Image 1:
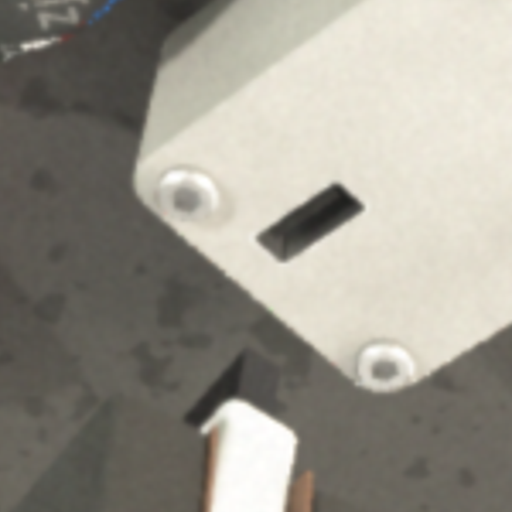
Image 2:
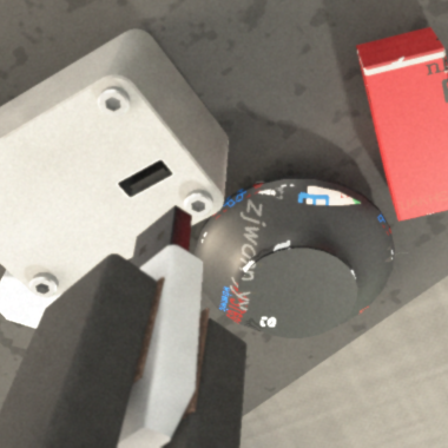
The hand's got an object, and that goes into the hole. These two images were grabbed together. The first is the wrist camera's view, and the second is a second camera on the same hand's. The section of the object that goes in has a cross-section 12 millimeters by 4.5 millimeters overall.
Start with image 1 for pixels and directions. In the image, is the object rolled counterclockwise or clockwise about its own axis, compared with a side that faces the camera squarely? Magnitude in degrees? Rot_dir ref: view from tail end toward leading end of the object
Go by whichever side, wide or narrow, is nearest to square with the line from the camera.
clockwise, 24°
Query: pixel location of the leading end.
(232,392)
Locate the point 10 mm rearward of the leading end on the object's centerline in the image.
(217,456)
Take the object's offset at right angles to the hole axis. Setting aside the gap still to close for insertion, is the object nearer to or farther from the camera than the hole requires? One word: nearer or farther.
farther
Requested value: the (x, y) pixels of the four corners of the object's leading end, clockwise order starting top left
(246,344), (283,367), (218,439), (181,418)
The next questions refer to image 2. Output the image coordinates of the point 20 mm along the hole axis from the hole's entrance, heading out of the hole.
(128,239)
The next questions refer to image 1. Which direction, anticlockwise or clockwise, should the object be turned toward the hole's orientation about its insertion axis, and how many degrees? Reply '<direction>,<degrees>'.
clockwise,13
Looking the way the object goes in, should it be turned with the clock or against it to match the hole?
With it
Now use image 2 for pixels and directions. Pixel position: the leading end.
(164,225)
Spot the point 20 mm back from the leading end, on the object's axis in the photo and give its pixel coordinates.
(151,315)
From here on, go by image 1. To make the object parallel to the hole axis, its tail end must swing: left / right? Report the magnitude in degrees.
right, 3°
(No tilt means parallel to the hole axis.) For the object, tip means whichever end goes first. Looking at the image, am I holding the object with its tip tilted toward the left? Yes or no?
No
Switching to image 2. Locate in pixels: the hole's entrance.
(145,178)
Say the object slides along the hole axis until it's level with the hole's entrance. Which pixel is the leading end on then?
(177,163)
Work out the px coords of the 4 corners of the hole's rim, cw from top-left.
(116,183), (161,158), (174,174), (129,198)
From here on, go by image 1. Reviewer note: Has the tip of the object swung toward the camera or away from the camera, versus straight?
The tip has swung 6° away from the camera.
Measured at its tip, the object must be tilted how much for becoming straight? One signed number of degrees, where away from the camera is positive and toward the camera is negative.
-6°
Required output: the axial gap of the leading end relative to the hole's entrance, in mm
21.1 mm
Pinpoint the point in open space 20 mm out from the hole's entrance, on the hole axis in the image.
(298,347)
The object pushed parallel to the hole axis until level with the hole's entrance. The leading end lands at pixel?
(249,259)
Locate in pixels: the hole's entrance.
(309,223)
